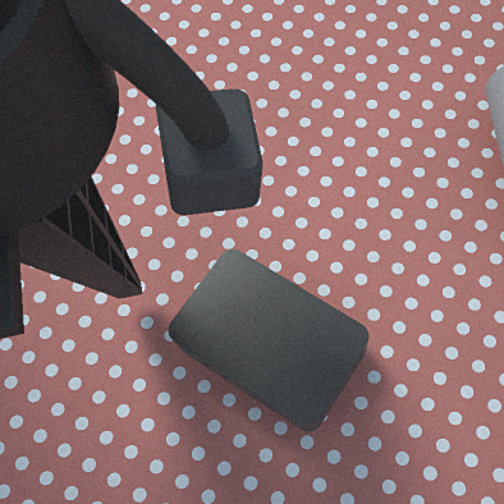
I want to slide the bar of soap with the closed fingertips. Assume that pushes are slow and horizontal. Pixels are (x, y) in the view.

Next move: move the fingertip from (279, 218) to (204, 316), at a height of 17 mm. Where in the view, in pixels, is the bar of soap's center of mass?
(270, 339)

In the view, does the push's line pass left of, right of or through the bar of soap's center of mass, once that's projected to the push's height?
Left of it

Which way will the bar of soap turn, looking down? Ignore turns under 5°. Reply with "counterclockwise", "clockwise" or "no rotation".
counterclockwise
